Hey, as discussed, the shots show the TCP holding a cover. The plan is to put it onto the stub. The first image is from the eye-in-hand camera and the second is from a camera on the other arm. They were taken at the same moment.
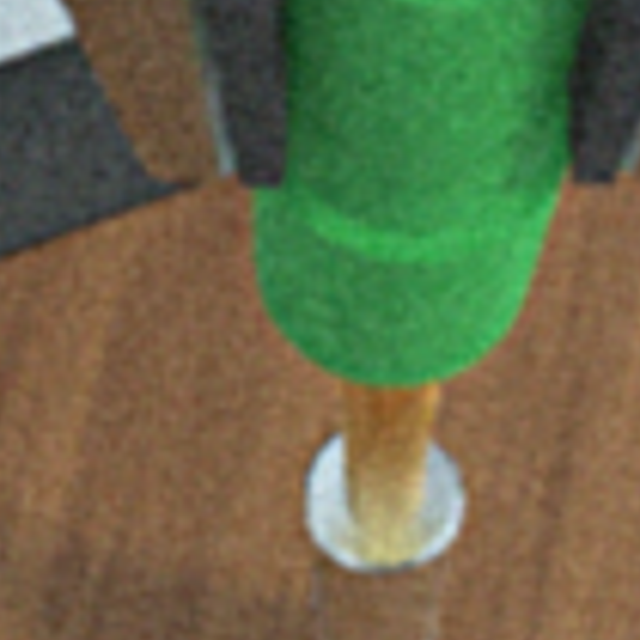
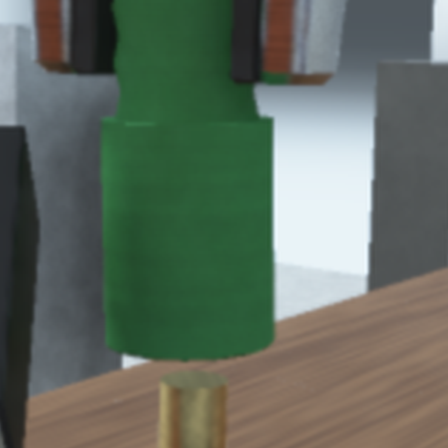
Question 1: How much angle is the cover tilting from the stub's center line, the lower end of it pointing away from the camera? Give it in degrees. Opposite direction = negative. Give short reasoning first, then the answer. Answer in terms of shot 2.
If it were straight, the cover would be seen about 76° from end-on
It's seen about 77° from end-on
Its tail end leans 77 - 76 = 1° farther from the camera, so its lower end points closer to the camera
=> -1
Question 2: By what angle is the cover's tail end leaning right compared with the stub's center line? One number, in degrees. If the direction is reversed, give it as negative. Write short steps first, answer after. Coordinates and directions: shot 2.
Lower end at [190, 342]
30 mm back along its center line: [186, 50]
If it were straight, that would be at [197, 50]
The difference has a component of 10.9 px left
At about 9.98 px/mm, that's 10.9 / 9.98 = 1.1 mm
Its tail end leans asin(1.1 / 30) = 2° that way, so its lower end points right
=> -2
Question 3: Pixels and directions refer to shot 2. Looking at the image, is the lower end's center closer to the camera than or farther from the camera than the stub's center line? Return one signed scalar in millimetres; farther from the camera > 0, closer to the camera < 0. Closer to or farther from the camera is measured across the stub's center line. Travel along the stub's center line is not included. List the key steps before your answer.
Shot 2: lower end at [190, 342], stub at [194, 379]
Shot 1: lower end at [391, 257], stub at [391, 299]
Let g be the gap along the axis, d the offset away from shot 2's camera, and s the offset to the right in shot 2
s ≈ -0.5 mm
In shot 2 it looks 3.9 mm out along the axis: 0.96 g + 0.26 d = 3.9
In shot 1 it looks 2.6 mm out along the axis: 0.32 g - 0.85 d - 0.41 s = 2.6
Solving: g = 4.4 mm, d = -1.2 mm
=> -1.2
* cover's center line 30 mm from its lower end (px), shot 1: [423, 52]
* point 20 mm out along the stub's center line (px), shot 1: [396, 184]
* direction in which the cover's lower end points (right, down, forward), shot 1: [-0.04, 0.43, 0.90]
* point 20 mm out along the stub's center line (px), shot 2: [198, 191]
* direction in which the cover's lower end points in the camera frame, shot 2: [0.00, 0.99, 0.15]
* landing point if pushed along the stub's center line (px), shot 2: [189, 382]
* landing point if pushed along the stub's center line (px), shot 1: [390, 280]
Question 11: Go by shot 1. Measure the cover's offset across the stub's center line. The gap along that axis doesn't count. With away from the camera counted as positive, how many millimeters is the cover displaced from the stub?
1.3 mm
